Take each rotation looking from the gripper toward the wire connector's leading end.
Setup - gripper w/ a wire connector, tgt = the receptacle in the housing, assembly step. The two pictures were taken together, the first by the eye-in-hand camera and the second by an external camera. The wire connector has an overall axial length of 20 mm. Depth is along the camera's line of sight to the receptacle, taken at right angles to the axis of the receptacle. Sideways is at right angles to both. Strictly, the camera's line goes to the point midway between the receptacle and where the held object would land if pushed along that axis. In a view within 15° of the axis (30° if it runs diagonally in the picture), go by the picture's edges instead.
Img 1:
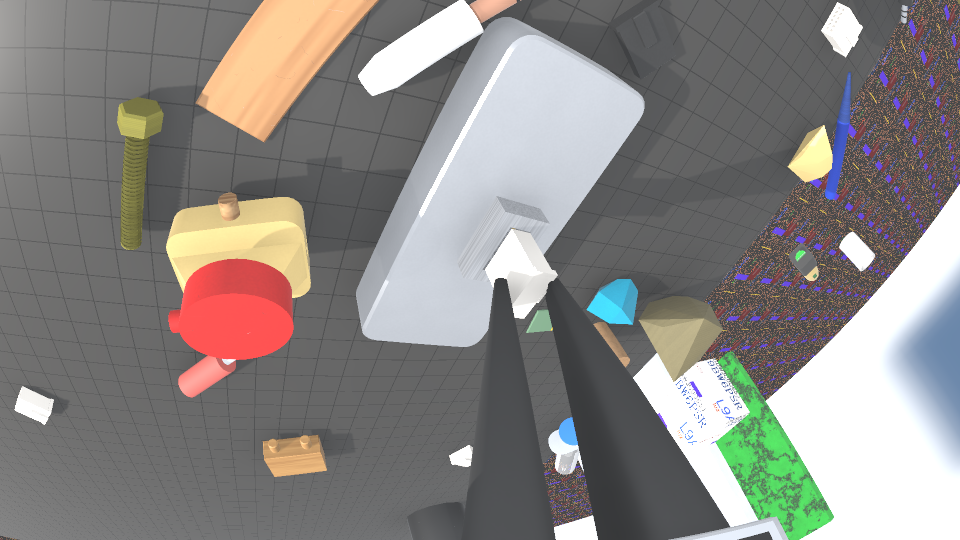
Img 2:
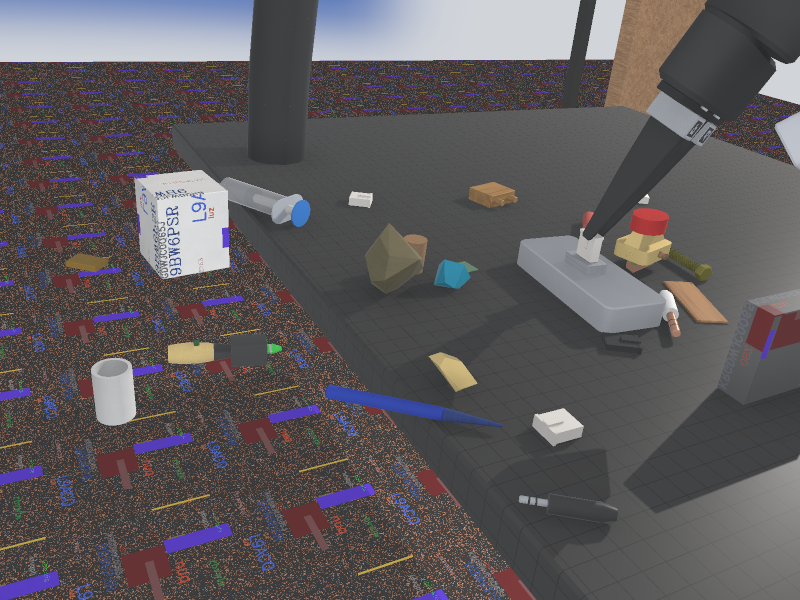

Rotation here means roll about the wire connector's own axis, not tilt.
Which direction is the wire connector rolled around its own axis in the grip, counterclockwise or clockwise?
clockwise
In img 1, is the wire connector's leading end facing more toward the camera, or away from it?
away
